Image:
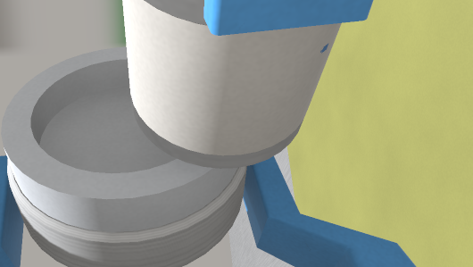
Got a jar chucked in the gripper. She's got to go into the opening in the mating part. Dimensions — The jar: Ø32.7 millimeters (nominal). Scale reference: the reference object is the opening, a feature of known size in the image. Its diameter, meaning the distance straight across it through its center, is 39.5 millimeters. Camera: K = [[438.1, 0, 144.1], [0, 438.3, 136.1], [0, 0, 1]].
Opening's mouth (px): (123, 107)
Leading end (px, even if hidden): (215, 104)
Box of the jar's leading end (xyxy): [142, 55, 290, 165]
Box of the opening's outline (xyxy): [30, 59, 215, 173]
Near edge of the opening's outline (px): (116, 173)
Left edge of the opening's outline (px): (32, 110)
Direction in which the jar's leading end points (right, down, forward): [0.03, 0.61, 0.79]
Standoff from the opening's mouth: 4.4 mm
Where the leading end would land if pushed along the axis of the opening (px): (214, 121)
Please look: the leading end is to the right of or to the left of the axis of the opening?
Right
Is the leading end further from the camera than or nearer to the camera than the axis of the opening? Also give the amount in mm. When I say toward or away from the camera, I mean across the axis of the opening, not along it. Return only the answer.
Nearer, 6.0 mm
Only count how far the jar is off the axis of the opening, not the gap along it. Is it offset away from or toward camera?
Toward
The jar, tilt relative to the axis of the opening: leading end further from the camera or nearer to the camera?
Further
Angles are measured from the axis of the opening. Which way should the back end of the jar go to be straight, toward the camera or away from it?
Away from the camera, by 11.0°.
